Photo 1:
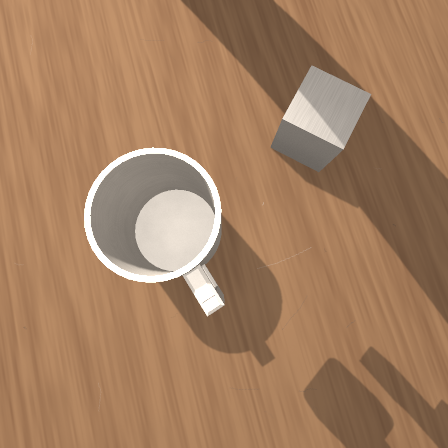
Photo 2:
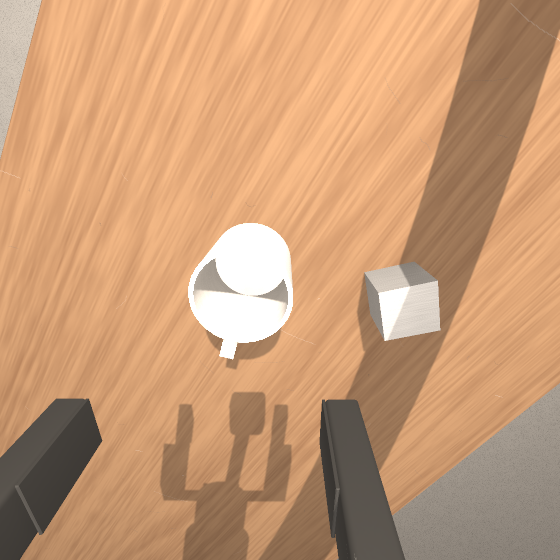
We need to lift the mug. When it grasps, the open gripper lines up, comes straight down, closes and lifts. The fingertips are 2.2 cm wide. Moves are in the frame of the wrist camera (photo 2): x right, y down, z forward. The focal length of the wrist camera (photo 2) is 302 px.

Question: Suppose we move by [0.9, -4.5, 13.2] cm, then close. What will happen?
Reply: A finger hits the mug on the way in.

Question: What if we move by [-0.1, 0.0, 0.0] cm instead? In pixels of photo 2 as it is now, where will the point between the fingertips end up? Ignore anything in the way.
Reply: [206, 420]

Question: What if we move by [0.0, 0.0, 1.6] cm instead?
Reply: [216, 404]

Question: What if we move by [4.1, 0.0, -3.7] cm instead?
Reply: [331, 486]
